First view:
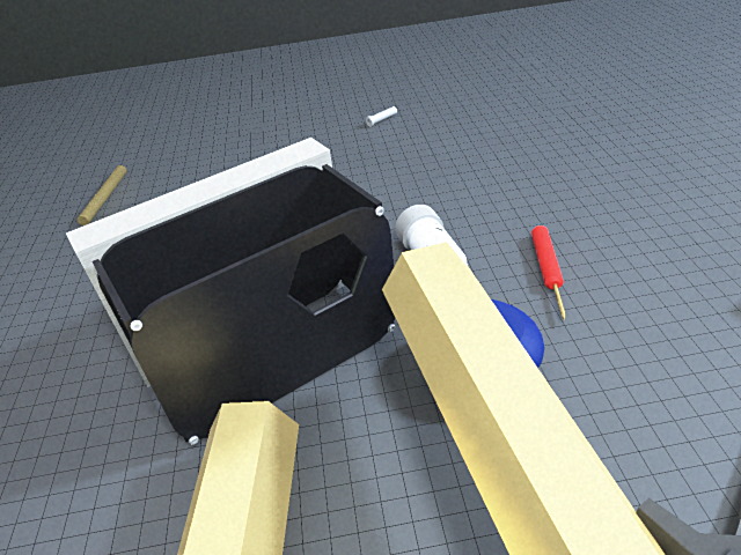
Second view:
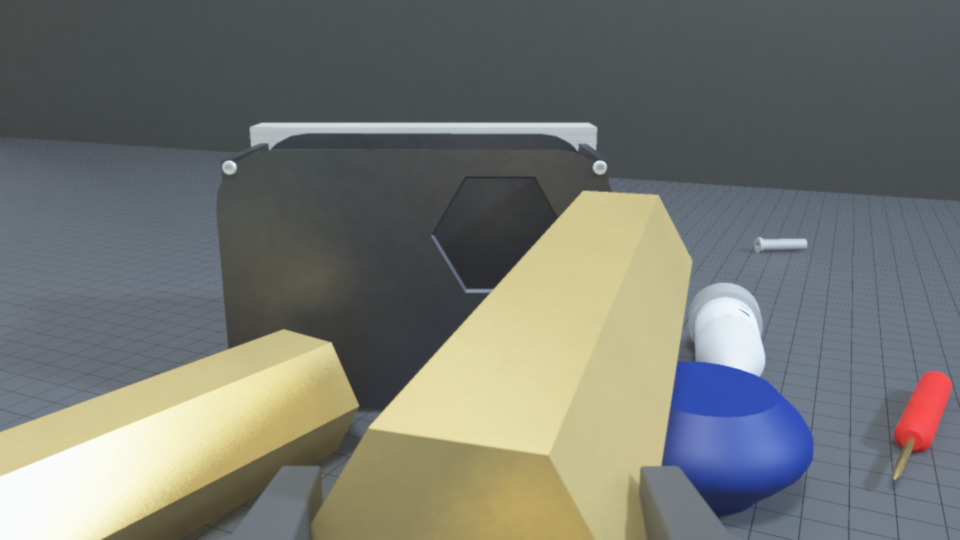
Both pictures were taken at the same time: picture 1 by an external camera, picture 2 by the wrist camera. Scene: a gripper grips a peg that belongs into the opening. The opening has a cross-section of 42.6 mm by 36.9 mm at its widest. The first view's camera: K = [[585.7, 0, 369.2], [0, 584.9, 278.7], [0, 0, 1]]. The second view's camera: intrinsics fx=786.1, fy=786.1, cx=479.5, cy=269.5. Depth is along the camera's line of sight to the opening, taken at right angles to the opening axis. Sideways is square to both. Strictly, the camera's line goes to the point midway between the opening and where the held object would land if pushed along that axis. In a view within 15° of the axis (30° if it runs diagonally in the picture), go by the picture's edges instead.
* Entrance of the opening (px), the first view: (328, 275)
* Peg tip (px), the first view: (425, 277)
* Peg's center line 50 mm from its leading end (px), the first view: (471, 357)
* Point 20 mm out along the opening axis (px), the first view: (351, 297)
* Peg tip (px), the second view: (617, 255)
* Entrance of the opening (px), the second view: (499, 235)
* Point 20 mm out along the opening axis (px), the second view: (502, 250)
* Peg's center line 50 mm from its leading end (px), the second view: (588, 313)
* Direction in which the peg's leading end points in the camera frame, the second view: [0.29, -0.28, 0.92]
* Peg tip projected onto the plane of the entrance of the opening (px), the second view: (598, 230)
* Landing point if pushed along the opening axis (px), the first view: (383, 245)
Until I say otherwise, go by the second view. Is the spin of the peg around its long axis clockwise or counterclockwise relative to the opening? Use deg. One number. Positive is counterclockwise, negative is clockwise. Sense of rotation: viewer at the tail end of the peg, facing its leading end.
0
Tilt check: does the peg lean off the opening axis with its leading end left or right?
Right
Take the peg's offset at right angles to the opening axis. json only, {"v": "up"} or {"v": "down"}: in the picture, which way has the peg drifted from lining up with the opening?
{"v": "up"}
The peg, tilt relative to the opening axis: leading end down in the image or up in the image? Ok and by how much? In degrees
Up, 1 deg
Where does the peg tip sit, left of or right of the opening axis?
Right
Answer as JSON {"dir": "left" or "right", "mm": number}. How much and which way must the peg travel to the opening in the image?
{"dir": "left", "mm": 32.0}
